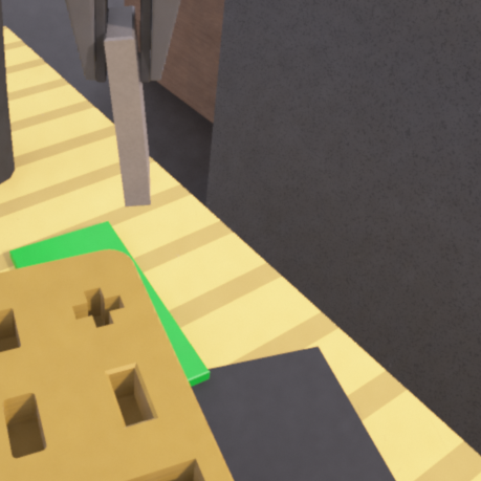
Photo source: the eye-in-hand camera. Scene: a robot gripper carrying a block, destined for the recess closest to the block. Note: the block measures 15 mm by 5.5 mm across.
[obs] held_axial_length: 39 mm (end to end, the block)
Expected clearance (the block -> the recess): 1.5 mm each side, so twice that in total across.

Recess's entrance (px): (130, 393)
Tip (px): (138, 185)
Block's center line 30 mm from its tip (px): (124, 65)
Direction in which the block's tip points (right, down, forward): [0.08, 0.83, 0.55]
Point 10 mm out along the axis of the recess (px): (130, 372)
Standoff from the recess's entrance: 80.4 mm
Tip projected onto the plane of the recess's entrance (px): (134, 405)
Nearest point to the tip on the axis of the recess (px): (133, 175)

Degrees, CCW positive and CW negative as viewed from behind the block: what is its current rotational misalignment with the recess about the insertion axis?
-19°

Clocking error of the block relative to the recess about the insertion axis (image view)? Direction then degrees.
CW 19 deg

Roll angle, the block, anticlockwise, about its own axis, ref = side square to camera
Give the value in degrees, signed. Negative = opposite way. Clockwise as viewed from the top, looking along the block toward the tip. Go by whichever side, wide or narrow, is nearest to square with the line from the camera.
-4

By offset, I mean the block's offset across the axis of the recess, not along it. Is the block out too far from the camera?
No
